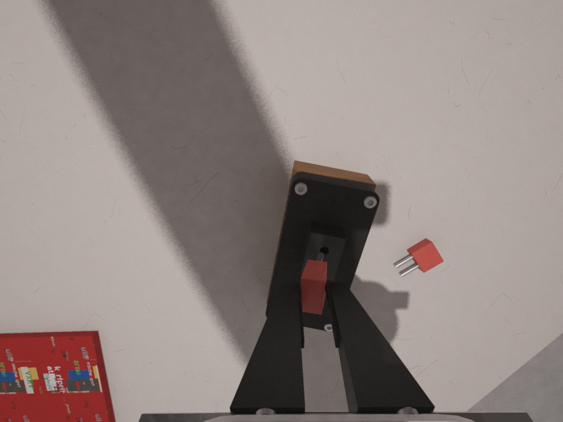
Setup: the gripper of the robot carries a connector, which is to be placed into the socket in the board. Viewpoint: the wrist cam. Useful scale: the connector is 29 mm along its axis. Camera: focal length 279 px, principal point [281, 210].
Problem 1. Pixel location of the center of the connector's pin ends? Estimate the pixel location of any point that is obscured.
[320, 262]
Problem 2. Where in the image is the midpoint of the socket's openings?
[322, 257]
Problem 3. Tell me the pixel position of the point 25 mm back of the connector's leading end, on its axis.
[312, 290]
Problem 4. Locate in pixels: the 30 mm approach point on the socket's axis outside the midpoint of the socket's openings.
[327, 293]
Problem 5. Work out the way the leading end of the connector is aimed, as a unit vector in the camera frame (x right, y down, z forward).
[0.26, -0.34, 0.90]
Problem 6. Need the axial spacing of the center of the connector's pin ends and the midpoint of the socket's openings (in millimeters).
7.2 mm
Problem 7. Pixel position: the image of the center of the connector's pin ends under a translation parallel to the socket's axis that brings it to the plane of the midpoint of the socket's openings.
[320, 254]
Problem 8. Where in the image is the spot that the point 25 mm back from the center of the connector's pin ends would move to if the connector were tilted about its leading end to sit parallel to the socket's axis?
[324, 293]
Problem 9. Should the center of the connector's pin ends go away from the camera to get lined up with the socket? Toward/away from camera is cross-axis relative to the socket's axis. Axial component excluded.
Yes
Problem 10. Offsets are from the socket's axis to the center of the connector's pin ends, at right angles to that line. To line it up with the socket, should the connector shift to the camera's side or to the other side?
the other side
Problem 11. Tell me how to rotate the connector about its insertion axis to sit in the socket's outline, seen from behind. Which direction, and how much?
Clockwise, 11.7 degrees
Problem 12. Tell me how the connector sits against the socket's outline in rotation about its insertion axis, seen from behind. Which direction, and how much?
Counterclockwise, 11.7 degrees
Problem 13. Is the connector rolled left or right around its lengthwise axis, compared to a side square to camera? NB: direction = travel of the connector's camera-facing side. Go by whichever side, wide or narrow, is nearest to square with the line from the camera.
Left
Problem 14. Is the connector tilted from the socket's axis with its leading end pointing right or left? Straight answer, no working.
Right
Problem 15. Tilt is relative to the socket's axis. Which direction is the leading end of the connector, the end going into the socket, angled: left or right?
right
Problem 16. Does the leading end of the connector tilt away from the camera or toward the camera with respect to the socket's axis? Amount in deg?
Away, 3.6 degrees
